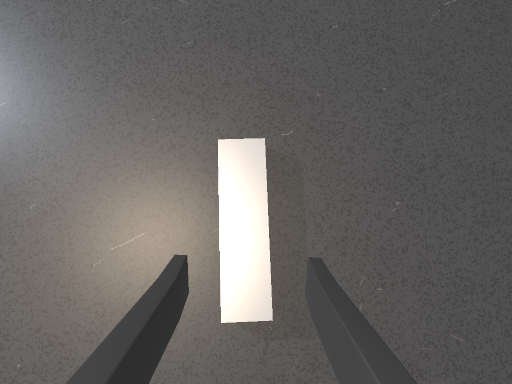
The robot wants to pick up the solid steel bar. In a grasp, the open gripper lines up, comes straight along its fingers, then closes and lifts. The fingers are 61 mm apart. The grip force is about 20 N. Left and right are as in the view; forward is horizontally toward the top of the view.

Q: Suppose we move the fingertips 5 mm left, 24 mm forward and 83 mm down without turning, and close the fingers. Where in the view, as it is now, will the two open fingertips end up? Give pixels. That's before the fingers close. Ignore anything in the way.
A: (203, 230) and (278, 232)

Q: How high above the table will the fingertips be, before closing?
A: 10 mm

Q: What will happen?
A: It's held firmly, and lifts cleanly.

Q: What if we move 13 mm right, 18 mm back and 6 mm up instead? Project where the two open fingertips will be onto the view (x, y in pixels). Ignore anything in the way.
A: (211, 314) and (336, 316)

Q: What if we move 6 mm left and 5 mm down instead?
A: (178, 273) and (292, 275)

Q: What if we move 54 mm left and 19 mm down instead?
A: (100, 270) and (207, 272)

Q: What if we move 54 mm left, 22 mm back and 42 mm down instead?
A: (115, 302) and (210, 303)

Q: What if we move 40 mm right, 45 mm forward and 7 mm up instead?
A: (266, 186) and (383, 189)

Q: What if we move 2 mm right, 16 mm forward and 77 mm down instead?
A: (211, 241) and (288, 242)

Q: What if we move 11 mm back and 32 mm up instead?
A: (170, 314) and (321, 316)

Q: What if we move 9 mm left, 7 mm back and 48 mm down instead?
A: (188, 275) and (278, 276)
